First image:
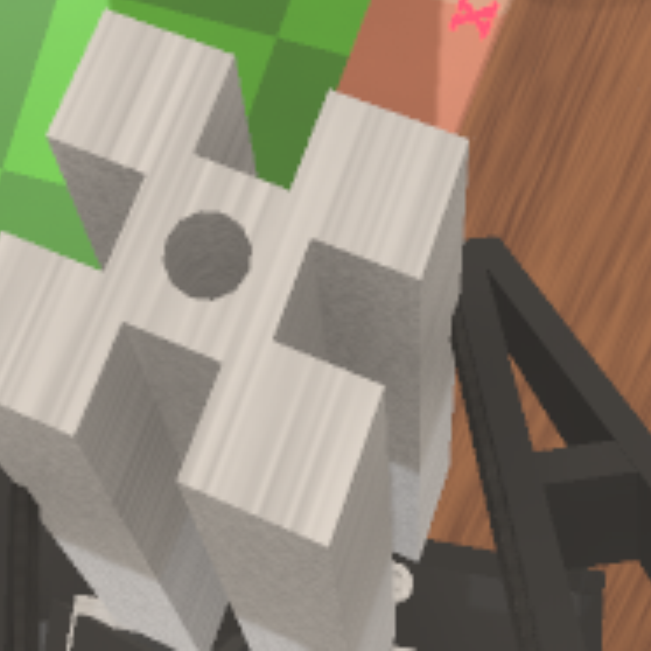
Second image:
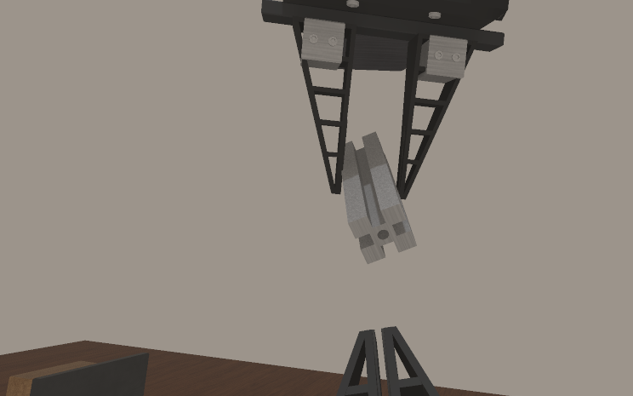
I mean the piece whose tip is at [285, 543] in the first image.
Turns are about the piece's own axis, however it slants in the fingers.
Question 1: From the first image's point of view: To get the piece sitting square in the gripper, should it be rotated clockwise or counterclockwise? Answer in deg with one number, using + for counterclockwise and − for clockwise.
29

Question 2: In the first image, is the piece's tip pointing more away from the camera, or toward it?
Away

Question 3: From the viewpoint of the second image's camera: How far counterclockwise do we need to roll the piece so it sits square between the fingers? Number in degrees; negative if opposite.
-29

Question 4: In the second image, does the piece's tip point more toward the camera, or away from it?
Toward
